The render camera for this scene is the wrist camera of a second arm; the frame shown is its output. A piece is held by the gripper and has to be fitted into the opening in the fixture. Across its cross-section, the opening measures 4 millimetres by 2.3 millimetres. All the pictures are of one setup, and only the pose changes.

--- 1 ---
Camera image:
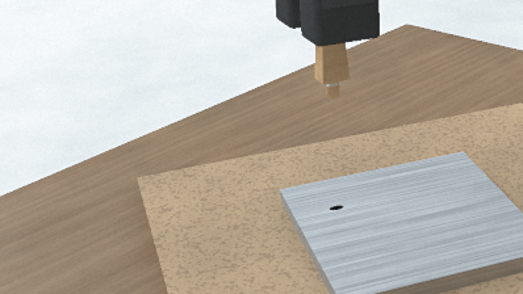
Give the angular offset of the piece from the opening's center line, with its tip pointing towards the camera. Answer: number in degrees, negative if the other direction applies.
0
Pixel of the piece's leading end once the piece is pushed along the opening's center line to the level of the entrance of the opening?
[346, 207]

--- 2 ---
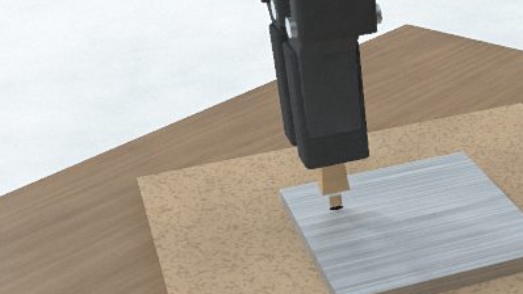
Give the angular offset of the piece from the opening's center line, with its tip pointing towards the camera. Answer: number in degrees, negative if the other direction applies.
0
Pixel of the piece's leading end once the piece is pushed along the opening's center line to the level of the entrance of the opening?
[336, 207]

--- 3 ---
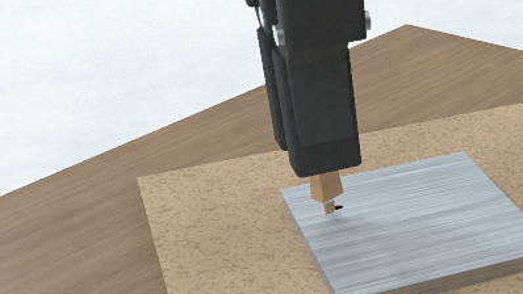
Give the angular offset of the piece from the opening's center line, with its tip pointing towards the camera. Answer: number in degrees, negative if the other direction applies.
1
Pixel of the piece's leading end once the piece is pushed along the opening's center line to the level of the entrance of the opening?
[330, 215]

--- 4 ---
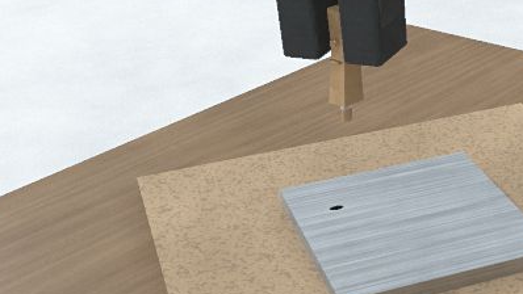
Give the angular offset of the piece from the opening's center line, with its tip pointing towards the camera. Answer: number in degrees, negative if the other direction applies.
2
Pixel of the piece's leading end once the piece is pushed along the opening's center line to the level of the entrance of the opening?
[357, 217]

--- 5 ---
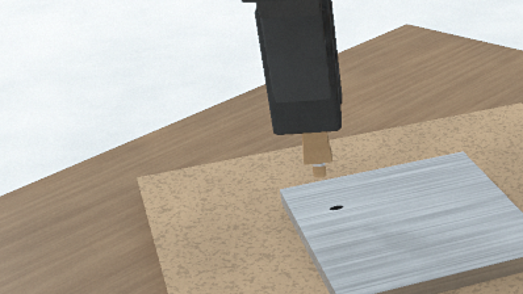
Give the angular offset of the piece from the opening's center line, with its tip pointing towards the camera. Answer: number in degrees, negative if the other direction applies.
0
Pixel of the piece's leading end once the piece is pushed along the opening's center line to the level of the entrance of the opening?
[324, 210]

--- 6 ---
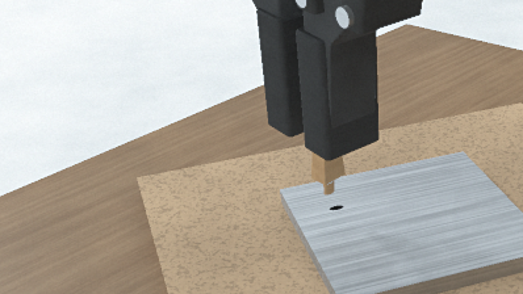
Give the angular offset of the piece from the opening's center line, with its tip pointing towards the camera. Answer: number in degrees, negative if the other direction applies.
-5
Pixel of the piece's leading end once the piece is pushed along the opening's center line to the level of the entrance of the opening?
[332, 219]

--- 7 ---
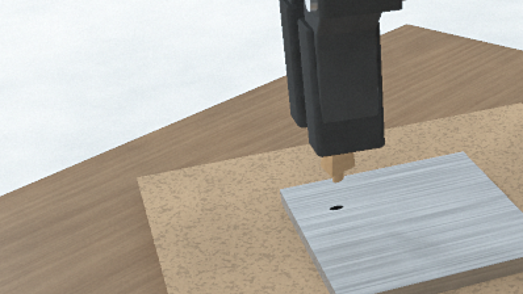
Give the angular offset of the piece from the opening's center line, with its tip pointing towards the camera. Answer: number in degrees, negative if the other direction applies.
-18
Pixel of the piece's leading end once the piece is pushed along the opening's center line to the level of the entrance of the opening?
[342, 214]

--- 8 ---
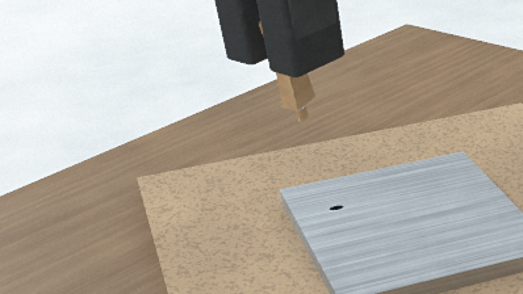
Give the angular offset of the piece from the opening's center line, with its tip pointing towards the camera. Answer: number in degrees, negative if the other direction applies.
-9
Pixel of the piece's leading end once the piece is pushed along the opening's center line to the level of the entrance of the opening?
[316, 212]
